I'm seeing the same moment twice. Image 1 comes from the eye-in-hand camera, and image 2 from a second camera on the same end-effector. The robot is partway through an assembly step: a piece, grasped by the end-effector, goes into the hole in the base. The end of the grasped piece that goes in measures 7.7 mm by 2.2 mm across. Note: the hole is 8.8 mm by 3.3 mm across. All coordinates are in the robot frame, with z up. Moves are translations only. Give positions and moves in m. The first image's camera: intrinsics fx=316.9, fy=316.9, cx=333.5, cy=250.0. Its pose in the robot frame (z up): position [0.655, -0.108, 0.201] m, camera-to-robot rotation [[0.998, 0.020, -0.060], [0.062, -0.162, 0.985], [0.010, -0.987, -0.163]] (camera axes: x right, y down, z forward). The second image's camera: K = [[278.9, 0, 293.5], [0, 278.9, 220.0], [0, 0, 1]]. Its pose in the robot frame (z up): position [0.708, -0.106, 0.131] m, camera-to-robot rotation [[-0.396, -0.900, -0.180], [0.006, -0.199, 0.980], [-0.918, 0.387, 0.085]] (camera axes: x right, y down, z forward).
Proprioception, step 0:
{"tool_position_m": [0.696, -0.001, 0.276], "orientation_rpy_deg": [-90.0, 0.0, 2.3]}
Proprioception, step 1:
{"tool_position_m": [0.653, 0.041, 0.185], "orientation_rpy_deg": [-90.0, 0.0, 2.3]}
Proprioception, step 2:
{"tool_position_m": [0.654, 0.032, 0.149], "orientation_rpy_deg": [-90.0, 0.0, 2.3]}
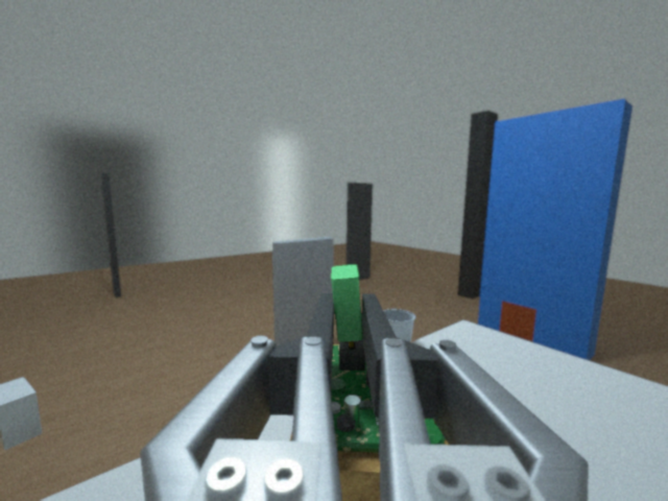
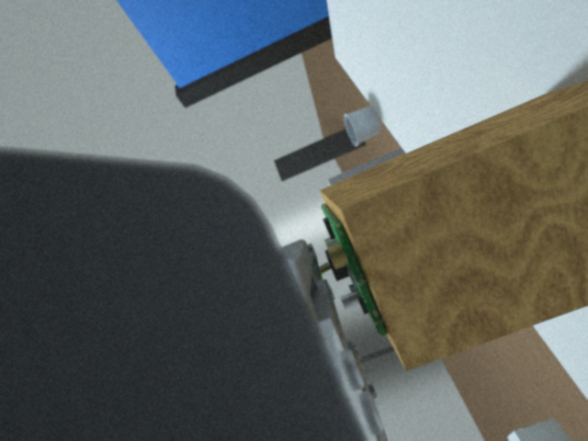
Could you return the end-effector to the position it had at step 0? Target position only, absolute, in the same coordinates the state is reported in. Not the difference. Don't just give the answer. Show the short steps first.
Now at [0.654, 0.032, 0.149]
Move by [0.042, -0.033, 0.127]
x: 0.654 + 0.042 = 0.696
y: 0.032 - 0.033 = -0.001
z: 0.149 + 0.127 = 0.276
=> [0.696, -0.001, 0.276]
